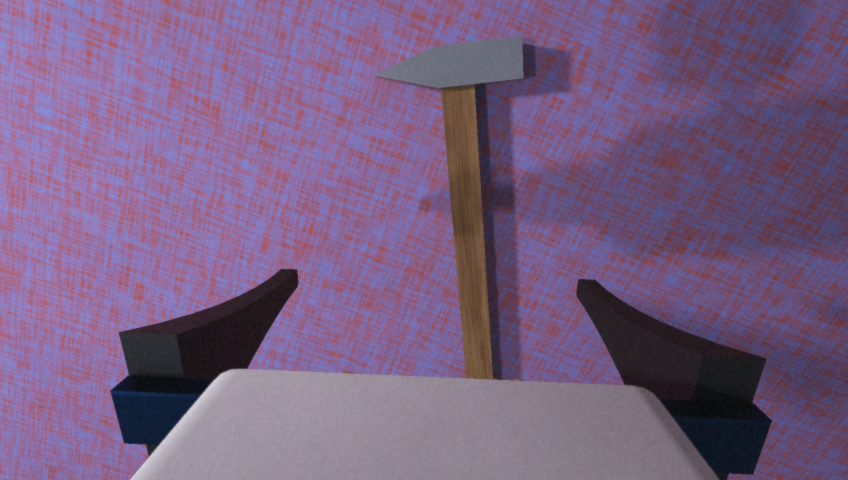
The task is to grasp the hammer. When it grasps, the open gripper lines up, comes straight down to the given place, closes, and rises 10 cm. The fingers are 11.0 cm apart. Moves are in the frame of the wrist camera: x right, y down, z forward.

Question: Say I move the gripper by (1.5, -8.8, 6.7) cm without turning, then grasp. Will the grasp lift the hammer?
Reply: Yes.

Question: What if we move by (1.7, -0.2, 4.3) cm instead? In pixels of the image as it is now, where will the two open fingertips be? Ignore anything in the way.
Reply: (358, 265) and (578, 272)

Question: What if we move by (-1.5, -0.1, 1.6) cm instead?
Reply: (274, 271) and (527, 280)

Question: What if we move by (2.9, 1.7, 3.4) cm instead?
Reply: (380, 305) and (611, 314)

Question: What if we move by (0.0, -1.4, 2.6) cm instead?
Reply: (315, 242) and (554, 250)
